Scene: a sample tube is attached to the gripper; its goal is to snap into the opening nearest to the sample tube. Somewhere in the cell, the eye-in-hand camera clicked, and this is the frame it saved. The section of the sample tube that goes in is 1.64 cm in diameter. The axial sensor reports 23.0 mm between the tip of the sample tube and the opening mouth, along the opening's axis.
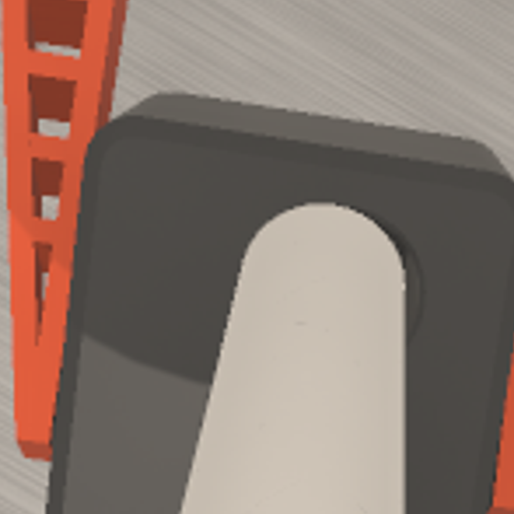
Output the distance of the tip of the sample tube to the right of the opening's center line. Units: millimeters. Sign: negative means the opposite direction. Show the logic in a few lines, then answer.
Tip at (323, 282), opening at (338, 293)
Gap along the axis ≈ 23.0 mm
Pushed straight in, it lands at (325, 254)
Its miss has a component of 12.4 px to the left
Scale that way ≈ 9.08 px/mm
Offset = 12.4 / 9.08 = 1.4 mm
Final answer: -1.4
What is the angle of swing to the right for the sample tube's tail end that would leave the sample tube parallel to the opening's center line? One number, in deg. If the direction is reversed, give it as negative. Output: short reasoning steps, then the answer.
Tip at (323, 282)
50 mm back along its center line: (301, 454)
If it were straight, that would be at (315, 366)
The difference has a component of 16.2 px to the left
At about 12.61 px/mm, that's 16.2 / 12.61 = 1.3 mm
Its tail end leans asin(1.3 / 50) = 1° that way, so its tip points to the right
Final answer: 1
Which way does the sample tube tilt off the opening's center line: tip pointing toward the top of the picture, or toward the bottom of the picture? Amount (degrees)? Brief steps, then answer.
Tip at (323, 282)
50 mm back along its center line: (301, 454)
If it were straight, that would be at (315, 366)
The difference has a component of 89.5 px toward the bottom of the picture
At about 12.39 px/mm, that's 89.5 / 12.39 = 7.2 mm
Its tail end leans asin(7.2 / 50) = 8° that way, so its tip points toward the top of the picture
Final answer: up, 8 deg
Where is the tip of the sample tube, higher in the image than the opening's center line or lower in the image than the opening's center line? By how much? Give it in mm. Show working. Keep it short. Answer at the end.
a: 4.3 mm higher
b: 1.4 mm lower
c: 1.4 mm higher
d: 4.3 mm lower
Tip at (323, 282), opening at (338, 293)
Gap along the axis ≈ 23.0 mm
Pushed straight in, it lands at (325, 254)
Its miss has a component of 39.1 px toward the top of the picture
Scale that way ≈ 9.09 px/mm
Offset = 39.1 / 9.09 = 4.3 mm
Final answer: a
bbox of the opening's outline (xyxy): [257, 211, 420, 373]
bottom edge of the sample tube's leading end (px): (325, 352)
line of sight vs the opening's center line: 8 deg
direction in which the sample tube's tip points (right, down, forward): [-0.04, -0.41, 0.91]
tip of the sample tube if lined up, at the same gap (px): (337, 324)
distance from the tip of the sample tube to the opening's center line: 4.5 mm
